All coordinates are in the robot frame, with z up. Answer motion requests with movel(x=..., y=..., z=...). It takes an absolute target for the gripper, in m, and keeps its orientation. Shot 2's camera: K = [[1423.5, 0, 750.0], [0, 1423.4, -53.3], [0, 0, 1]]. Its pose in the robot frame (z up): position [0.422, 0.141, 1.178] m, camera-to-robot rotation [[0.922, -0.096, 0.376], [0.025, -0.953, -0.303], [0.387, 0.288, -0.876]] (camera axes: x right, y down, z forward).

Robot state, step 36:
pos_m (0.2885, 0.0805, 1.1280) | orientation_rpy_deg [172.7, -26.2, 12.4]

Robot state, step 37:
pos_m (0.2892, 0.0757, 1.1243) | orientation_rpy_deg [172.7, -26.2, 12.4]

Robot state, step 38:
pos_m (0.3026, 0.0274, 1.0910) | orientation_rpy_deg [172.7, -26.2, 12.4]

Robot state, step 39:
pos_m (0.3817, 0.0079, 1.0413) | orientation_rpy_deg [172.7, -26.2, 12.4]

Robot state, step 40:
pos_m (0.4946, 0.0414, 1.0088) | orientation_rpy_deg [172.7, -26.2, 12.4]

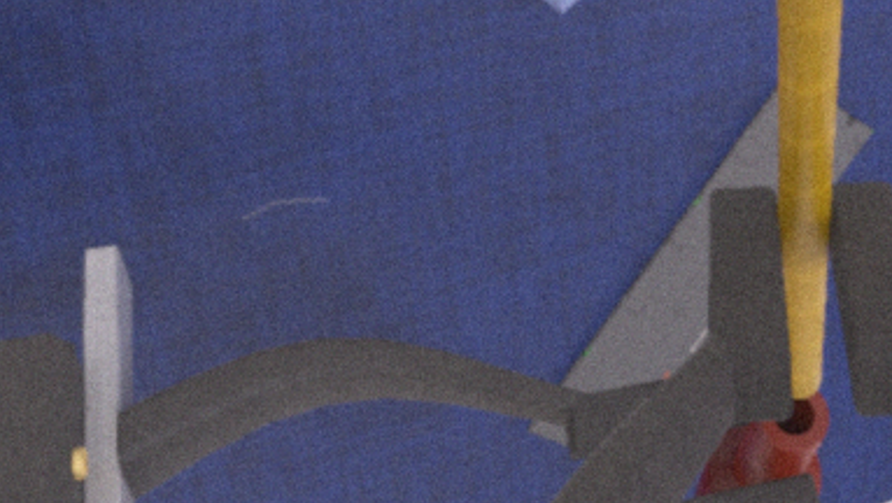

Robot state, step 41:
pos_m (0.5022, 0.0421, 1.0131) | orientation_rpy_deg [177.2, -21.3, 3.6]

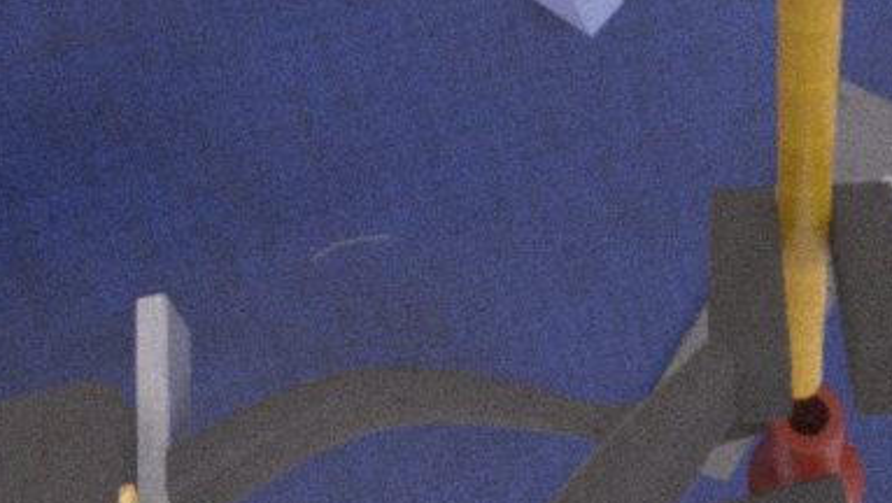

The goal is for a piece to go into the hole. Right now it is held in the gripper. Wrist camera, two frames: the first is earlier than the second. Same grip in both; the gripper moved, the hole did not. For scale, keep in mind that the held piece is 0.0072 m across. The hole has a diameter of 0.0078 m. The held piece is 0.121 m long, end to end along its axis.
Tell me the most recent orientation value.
[177.2, -21.3, 3.6]
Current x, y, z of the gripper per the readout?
(0.5022, 0.0421, 1.0131)
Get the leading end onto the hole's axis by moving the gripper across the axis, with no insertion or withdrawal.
movel(x=0.5035, y=0.0417, z=1.0145)
